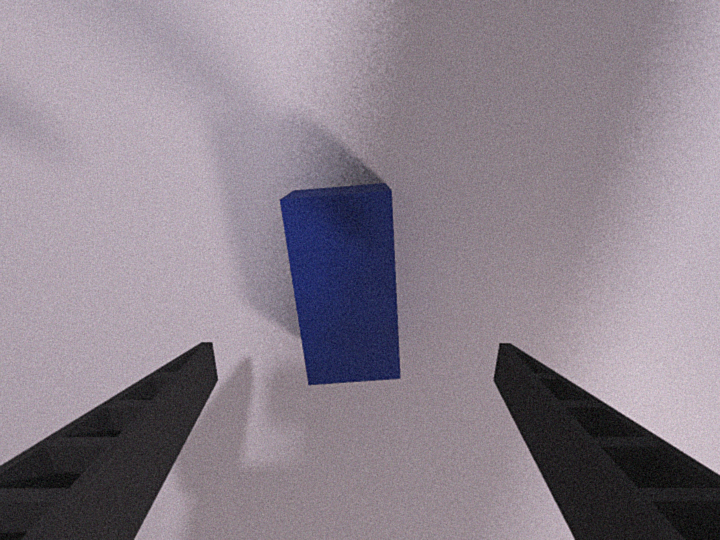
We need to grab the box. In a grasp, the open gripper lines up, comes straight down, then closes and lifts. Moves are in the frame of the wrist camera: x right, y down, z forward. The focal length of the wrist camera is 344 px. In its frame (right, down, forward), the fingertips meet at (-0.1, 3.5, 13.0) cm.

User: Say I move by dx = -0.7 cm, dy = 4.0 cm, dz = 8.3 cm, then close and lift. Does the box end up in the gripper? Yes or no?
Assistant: No

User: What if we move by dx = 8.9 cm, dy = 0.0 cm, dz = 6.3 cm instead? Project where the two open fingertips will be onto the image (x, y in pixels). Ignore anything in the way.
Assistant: (422, 331) and (610, 332)

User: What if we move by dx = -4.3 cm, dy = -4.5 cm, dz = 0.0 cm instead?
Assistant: (102, 242) and (384, 244)
